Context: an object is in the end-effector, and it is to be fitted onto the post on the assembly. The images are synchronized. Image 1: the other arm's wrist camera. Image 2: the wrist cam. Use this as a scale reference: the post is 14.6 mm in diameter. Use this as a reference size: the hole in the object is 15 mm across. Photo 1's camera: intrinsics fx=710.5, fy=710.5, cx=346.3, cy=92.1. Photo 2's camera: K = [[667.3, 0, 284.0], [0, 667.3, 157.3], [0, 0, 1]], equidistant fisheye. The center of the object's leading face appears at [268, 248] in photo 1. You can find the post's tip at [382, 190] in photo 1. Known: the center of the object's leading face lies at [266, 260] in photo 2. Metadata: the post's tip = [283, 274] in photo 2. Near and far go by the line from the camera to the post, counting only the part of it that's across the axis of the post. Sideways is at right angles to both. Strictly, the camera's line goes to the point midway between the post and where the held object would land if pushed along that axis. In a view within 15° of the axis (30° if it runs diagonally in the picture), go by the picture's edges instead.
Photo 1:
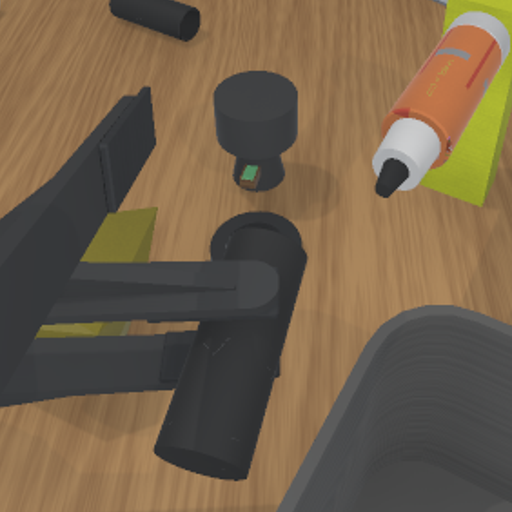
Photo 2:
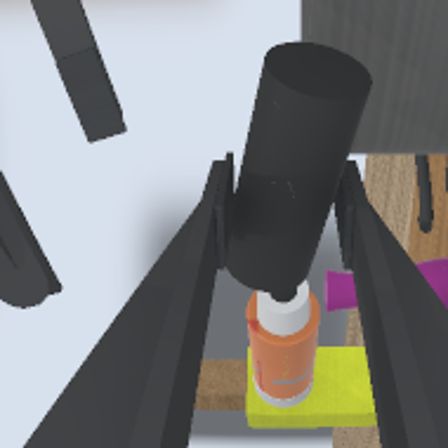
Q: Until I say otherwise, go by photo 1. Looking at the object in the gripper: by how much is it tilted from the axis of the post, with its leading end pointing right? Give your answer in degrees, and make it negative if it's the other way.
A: -17

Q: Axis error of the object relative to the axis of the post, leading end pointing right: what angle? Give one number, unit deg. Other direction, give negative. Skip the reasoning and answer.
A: -17

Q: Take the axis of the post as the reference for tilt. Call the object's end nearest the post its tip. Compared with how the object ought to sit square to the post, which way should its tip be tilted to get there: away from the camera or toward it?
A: Away from the camera

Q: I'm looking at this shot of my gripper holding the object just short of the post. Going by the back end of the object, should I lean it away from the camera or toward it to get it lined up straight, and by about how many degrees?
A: Toward the camera, 6°

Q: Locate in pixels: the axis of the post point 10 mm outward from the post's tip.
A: [365, 217]

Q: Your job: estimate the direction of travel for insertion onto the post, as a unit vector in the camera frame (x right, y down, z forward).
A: [0.44, -0.53, 0.73]

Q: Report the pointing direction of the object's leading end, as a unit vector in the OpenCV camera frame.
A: [0.21, -0.74, 0.64]

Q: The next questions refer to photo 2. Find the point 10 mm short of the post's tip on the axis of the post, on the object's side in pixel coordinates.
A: [283, 254]

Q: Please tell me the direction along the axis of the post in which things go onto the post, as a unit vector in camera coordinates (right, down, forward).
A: [0.00, 0.62, 0.78]

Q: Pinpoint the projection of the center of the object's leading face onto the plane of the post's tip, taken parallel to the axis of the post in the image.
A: [269, 324]

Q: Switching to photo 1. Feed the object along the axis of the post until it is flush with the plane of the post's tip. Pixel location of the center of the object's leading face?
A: [333, 162]

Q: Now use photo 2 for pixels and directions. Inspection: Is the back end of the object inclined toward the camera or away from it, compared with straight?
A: The back end is inclined 14° away from the camera.
